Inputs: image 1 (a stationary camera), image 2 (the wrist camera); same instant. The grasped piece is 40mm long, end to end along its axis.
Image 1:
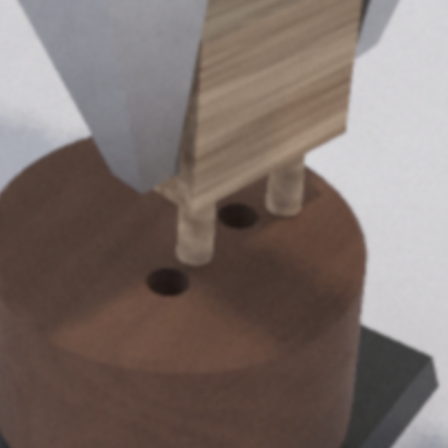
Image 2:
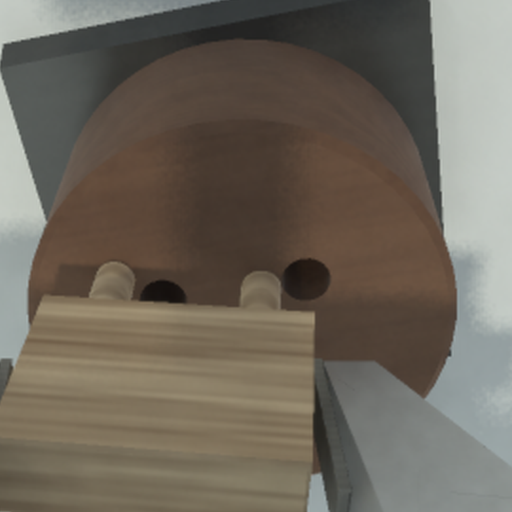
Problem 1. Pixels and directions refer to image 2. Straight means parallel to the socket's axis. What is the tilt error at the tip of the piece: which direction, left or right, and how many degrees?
Right, 2.6°
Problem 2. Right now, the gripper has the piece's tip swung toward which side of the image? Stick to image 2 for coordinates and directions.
Right
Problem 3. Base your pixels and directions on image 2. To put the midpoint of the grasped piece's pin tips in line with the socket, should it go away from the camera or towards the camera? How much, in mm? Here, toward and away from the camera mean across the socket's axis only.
1.3 mm away
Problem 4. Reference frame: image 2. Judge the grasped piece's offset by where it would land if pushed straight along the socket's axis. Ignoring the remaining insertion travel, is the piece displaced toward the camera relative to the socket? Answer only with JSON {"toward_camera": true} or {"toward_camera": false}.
{"toward_camera": true}
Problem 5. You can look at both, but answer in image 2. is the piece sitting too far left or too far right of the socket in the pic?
too far left
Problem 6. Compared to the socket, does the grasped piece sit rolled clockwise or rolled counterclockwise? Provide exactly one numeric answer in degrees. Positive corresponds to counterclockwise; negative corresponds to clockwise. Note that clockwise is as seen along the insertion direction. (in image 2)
-12.2
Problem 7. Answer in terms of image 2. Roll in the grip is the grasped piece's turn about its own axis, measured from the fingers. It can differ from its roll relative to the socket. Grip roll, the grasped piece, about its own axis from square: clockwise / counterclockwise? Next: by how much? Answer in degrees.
0.1° counterclockwise
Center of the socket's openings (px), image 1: x=203, y=248
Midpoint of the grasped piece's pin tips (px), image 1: x=239, y=232
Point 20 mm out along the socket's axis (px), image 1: x=208, y=137
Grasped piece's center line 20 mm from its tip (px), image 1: x=248, y=118
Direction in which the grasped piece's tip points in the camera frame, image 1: [0.03, 0.87, 0.49]
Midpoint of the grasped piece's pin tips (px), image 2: x=188, y=281
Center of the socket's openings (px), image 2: x=233, y=290
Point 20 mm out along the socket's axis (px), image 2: x=230, y=379
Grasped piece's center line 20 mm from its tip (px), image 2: x=170, y=371
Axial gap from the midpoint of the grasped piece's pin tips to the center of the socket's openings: 0.7 mm
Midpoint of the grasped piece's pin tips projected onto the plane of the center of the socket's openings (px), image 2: x=188, y=278
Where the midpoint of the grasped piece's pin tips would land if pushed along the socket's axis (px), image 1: x=239, y=236
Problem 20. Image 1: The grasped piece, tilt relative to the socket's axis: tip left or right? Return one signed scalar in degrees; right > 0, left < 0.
-1.1
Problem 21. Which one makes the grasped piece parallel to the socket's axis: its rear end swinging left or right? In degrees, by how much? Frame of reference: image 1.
1.1° left
